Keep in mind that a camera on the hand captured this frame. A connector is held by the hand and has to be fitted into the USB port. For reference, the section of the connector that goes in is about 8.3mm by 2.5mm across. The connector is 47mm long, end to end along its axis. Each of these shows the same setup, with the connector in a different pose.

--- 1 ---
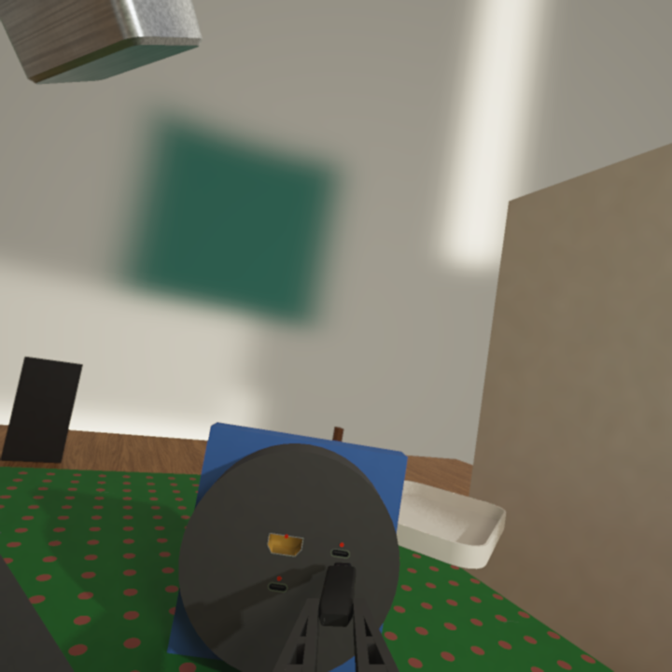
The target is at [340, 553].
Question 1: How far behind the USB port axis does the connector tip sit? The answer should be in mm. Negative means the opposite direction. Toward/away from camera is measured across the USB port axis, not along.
1.3
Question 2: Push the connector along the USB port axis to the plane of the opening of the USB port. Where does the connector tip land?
[341, 555]

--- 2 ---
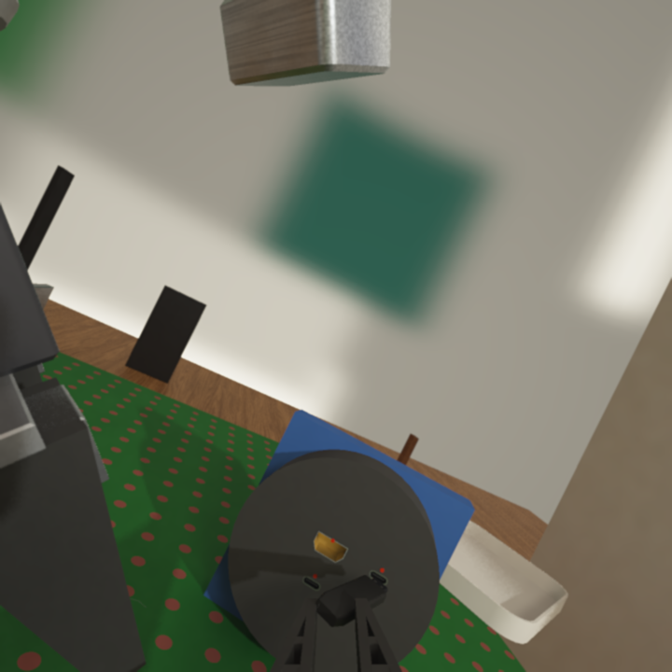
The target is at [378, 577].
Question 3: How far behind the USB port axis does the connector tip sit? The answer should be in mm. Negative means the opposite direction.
-4.9
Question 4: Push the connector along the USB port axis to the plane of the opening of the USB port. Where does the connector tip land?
[382, 568]

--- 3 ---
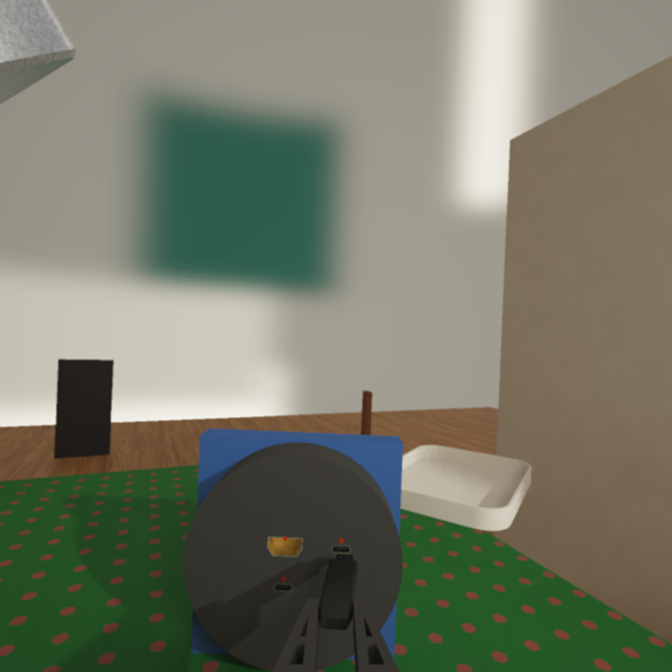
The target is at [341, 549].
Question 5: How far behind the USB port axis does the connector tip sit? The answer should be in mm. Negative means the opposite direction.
-1.0
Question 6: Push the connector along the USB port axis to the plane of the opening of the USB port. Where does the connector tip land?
[344, 547]

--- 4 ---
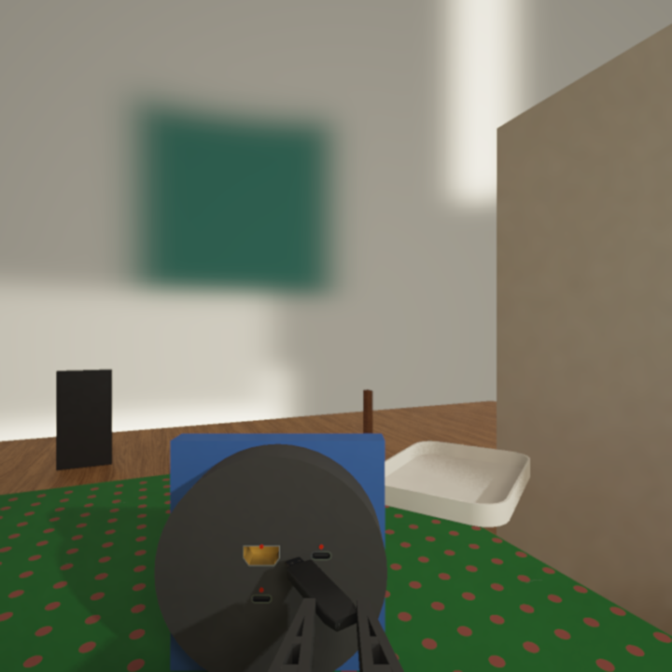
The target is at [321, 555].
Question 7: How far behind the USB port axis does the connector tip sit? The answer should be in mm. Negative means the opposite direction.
3.0
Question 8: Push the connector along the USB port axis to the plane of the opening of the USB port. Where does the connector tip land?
[293, 558]

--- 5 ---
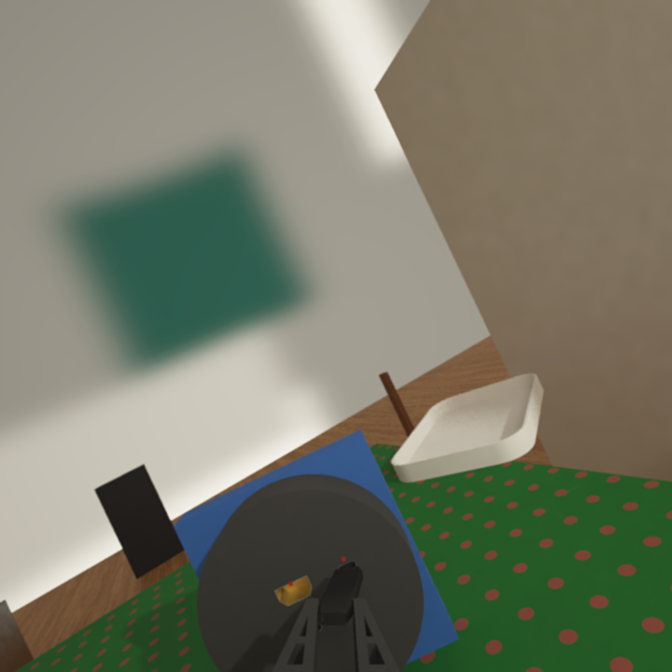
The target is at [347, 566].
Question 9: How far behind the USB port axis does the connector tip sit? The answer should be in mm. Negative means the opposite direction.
-0.5
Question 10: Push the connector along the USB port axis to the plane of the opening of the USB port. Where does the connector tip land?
[350, 565]

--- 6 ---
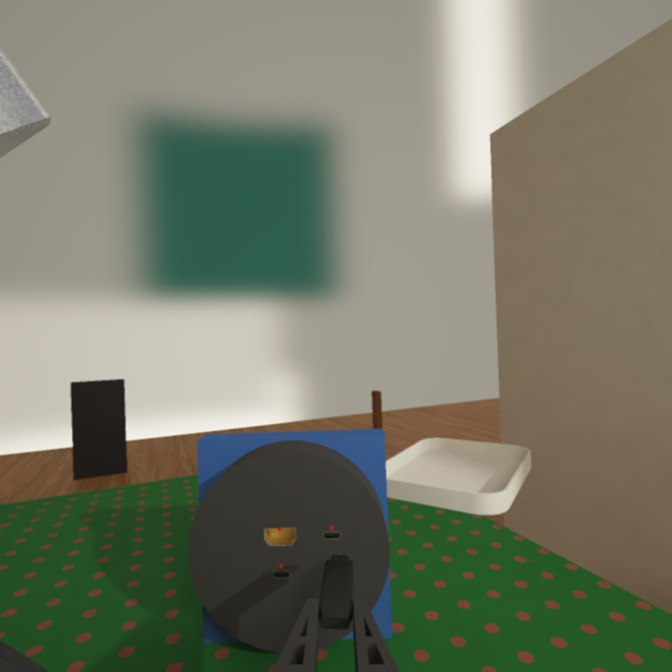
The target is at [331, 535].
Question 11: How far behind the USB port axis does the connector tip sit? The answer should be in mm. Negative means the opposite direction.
-2.3
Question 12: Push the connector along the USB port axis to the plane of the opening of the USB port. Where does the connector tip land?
[340, 531]
